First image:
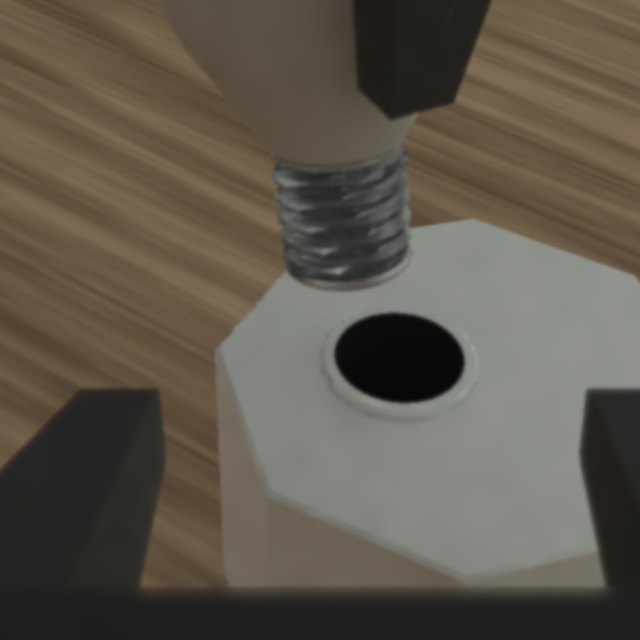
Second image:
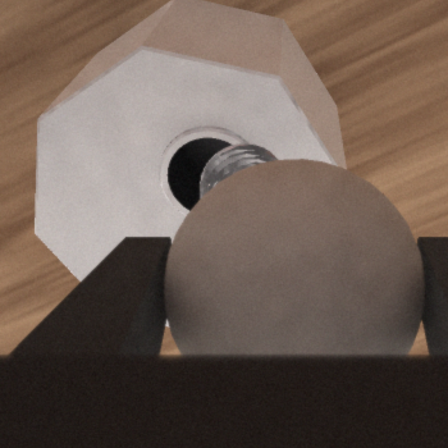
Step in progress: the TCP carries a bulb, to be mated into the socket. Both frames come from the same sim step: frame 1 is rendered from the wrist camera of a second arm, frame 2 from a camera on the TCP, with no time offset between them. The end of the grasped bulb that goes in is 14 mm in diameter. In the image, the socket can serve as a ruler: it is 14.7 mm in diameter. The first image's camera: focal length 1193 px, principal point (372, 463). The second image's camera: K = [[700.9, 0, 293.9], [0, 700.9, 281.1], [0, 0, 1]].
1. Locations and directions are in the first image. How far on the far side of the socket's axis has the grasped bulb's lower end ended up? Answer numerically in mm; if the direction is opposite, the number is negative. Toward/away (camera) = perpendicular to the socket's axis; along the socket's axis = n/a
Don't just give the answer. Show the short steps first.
The first image: leading end at (348, 263), socket at (399, 356)
The second image: leading end at (242, 183), socket at (210, 178)
Let g be the gap along the axis, d the offset away from the first image's camera, and s the offset to the right in the first image
s ≈ -6.5 mm
In the first image it looks 9.2 mm out along the axis: 0.73 g + 0.69 d + 0.02 s = 9.2
In the second image it looks 5.0 mm across the axis (right is positive): 0.95 d - 0.32 s = 5.0
Solving: g = 9.9 mm, d = 3.1 mm
=> +3.1

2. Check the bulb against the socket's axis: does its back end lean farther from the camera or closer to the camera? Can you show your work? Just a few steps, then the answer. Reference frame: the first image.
If it were straight, the bulb would be seen about 51° from end-on
It's seen about 63° from end-on
Its back end leans 63 - 51 = 12° farther from the camera, so its leading end points closer to the camera
=> farther

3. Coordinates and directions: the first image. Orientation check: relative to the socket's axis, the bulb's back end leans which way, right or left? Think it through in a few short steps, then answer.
Leading end at (348, 263)
20 mm back along its center line: (330, 76)
If it were straight, that would be at (360, 96)
The difference has a component of 32.9 px left
At about 10.51 px/mm, that's 32.9 / 10.51 = 3.1 mm
Its back end leans asin(3.1 / 20) = 9° that way, so its leading end points right
=> left
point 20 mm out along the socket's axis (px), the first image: (417, 209)
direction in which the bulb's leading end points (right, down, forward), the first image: [0.08, 0.80, 0.59]
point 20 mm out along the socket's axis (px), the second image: (196, 235)
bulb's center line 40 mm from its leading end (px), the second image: (313, 328)
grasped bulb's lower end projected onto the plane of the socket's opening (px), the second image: (246, 158)
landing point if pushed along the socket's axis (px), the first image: (343, 332)

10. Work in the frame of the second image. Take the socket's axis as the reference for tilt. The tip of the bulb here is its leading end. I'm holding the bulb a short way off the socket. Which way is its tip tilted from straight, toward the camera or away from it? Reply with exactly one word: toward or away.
away

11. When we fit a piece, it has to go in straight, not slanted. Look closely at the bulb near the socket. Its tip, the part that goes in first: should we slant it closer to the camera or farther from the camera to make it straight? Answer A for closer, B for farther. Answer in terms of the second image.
A
